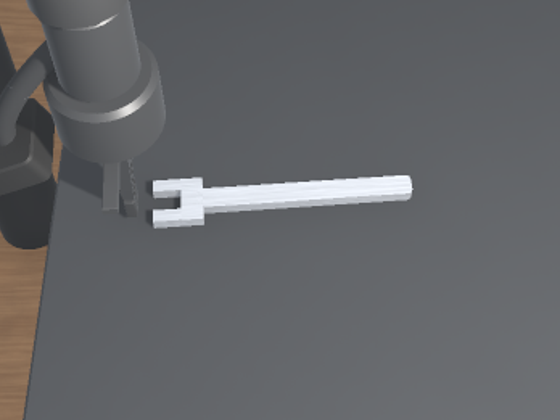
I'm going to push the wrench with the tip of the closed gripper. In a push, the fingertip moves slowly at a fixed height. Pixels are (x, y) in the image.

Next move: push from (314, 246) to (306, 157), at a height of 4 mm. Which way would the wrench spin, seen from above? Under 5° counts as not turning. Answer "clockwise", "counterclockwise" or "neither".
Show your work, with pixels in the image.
In the image, it goes mostly up.
The center of mass is at (270, 196).
The push's line passes right of the center of mass.
Pushing up, right of the center of mass, turns it counterclockwise.
Answer: counterclockwise
